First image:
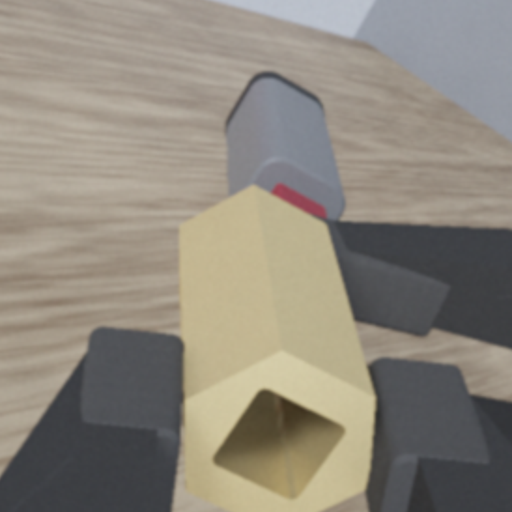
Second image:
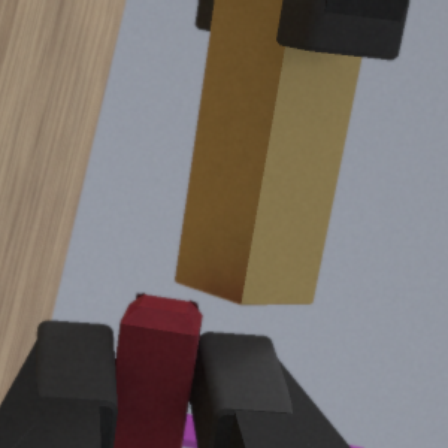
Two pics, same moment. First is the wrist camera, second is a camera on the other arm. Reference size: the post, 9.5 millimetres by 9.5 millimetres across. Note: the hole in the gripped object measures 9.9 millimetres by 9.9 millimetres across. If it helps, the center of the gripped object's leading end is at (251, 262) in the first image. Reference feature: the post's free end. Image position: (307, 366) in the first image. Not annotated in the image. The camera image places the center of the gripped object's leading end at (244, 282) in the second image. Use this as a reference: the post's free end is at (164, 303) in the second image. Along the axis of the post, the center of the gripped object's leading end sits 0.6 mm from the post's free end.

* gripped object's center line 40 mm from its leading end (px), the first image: (277, 434)
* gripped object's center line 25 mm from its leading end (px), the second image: (277, 92)
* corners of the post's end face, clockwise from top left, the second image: (137, 290), (198, 300), (193, 317), (129, 307)
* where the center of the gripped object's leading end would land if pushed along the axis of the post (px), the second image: (243, 286)
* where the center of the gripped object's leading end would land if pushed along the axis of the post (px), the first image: (251, 260)
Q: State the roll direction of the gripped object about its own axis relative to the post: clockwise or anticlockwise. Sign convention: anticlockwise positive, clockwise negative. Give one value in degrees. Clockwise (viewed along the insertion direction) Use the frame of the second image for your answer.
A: -0.5
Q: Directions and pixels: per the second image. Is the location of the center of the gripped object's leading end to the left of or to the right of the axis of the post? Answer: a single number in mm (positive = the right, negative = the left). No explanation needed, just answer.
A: 9.7
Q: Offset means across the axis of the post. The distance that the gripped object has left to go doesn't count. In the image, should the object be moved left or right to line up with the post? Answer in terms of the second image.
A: Left
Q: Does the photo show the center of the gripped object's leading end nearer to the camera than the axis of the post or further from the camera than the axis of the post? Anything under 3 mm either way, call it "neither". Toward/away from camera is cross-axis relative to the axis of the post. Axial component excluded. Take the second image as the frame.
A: further
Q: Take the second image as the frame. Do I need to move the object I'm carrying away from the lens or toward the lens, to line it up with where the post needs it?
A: I need to move it toward the lens.
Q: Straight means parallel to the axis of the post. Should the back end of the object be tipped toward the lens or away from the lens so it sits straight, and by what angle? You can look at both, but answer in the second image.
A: Away from the lens, 2.4°
